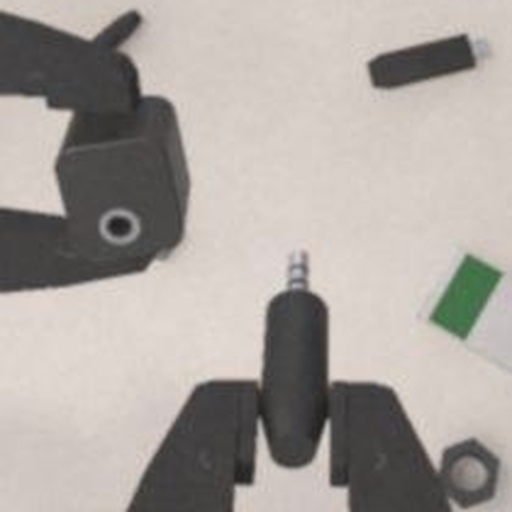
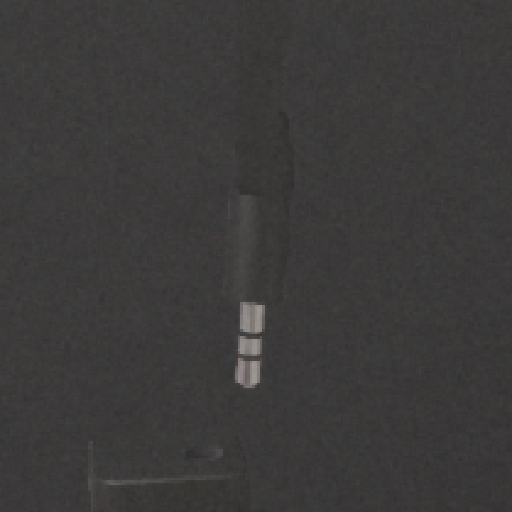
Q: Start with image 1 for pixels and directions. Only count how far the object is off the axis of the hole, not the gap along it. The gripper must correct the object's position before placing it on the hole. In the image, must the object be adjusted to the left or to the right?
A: To the left

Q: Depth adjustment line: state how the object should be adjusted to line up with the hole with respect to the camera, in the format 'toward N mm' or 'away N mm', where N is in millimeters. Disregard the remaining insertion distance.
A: toward 2.6 mm

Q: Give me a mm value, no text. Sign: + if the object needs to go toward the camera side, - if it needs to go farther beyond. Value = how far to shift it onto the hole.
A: 2.6

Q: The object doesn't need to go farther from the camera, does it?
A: No, it doesn't.

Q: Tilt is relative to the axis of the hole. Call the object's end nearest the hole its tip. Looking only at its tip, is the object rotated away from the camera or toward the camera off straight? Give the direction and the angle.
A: Toward the camera, 5°

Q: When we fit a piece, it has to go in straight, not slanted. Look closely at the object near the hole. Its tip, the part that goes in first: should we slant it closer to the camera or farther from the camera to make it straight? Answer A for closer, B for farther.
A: B

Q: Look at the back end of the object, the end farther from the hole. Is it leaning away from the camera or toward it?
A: Away
